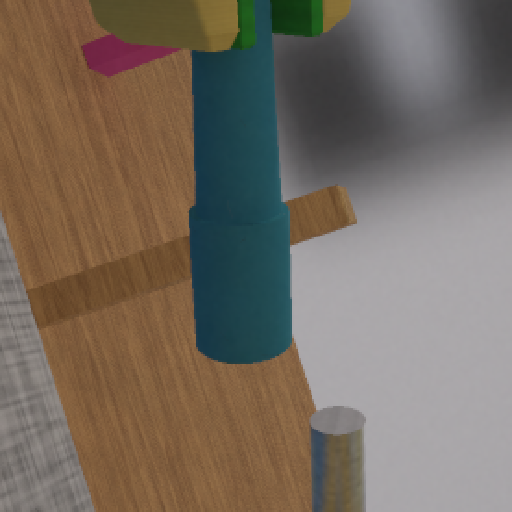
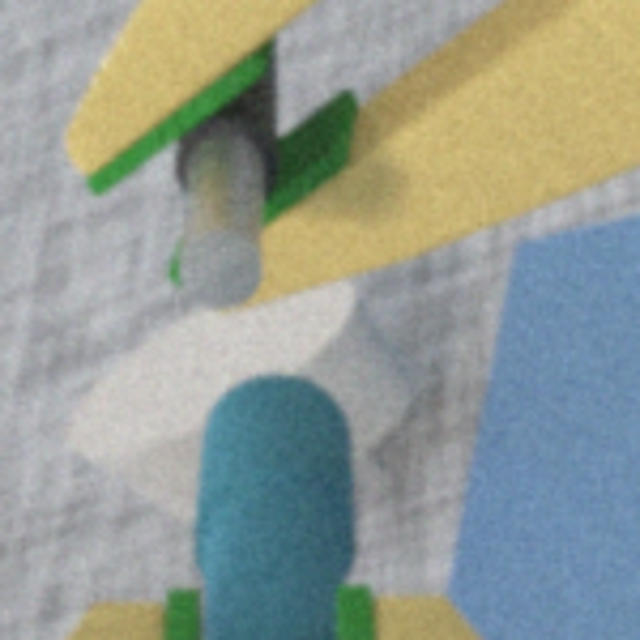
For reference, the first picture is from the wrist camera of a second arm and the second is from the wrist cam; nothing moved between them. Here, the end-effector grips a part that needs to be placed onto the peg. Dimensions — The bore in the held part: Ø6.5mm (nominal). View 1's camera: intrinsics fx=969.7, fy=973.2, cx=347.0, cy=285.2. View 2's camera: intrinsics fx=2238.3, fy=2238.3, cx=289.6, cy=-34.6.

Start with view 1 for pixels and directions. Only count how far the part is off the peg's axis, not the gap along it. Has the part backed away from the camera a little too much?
Yes
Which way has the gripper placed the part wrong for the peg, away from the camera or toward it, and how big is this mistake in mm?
Away from the camera, 3.7 mm.
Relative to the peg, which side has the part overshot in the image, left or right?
Left
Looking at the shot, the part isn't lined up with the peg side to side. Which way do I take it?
Right
